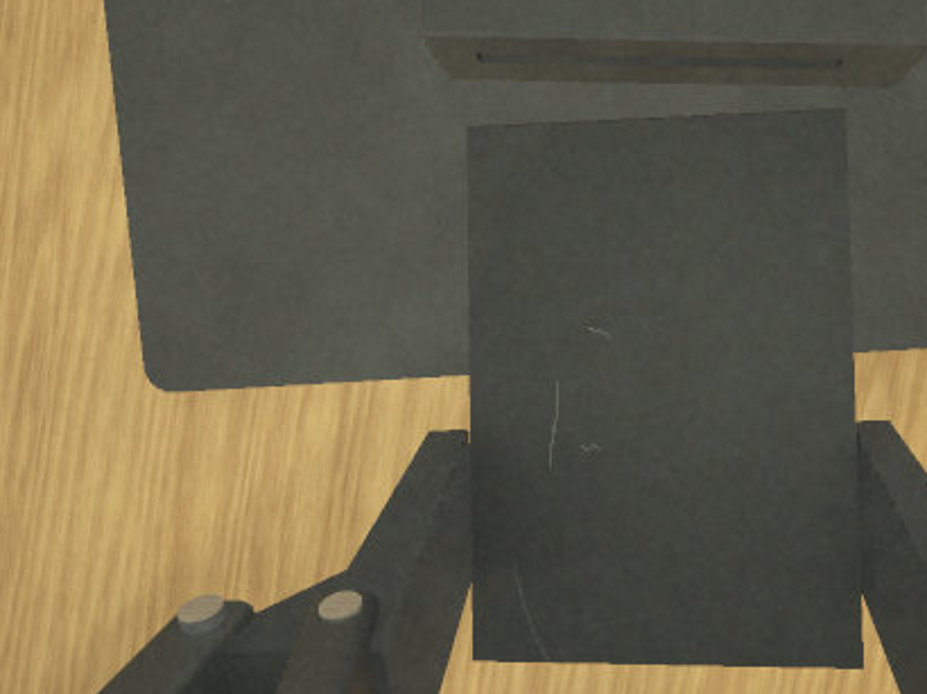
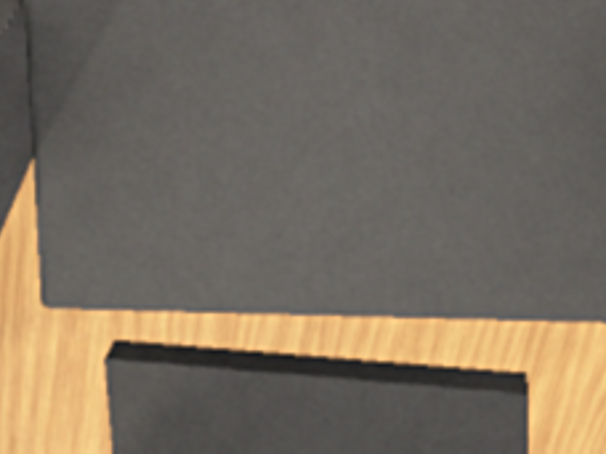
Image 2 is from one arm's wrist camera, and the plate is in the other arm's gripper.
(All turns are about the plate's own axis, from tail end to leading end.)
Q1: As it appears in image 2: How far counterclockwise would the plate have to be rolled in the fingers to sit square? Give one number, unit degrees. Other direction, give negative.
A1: 7
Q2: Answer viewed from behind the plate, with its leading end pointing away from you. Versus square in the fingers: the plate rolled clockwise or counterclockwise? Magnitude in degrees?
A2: counterclockwise, 7°
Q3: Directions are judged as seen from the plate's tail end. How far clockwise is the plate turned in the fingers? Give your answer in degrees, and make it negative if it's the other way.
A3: -7
